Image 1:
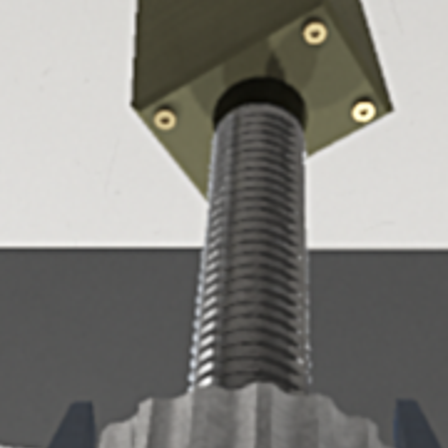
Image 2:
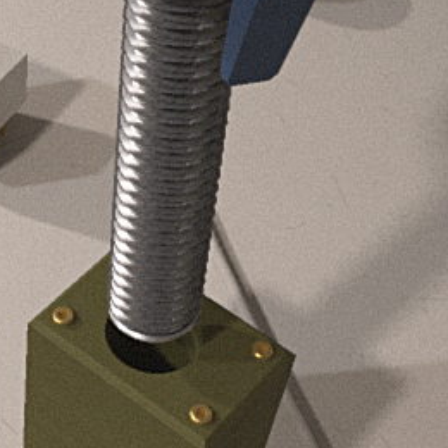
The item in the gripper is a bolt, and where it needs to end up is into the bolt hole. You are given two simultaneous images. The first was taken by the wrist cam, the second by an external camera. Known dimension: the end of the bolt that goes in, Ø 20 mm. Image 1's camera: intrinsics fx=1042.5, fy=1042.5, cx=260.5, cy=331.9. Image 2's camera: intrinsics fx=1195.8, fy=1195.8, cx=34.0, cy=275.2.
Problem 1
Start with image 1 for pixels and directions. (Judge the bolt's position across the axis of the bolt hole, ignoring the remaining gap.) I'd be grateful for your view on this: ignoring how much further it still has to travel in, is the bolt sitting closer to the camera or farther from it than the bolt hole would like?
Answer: farther

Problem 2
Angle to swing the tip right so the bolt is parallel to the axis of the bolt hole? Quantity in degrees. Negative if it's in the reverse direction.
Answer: -5

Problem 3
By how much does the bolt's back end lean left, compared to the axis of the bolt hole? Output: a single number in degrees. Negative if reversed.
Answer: 5

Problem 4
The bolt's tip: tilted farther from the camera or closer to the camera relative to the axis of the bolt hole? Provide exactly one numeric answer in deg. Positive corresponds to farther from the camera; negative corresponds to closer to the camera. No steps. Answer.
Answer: 0
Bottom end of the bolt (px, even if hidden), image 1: (259, 142)
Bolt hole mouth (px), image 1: (260, 119)
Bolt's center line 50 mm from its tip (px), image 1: (253, 297)
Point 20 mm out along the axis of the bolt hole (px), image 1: (266, 171)
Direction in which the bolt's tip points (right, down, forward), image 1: [0.02, -0.69, 0.73]
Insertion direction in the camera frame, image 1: [-0.06, -0.68, 0.73]
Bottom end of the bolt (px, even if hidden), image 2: (153, 309)
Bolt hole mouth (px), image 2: (153, 333)
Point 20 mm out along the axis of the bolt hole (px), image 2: (163, 274)
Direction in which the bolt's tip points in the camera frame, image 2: [0.01, 0.69, 0.72]
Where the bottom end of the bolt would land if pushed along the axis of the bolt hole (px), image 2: (149, 331)
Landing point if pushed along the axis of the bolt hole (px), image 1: (257, 122)
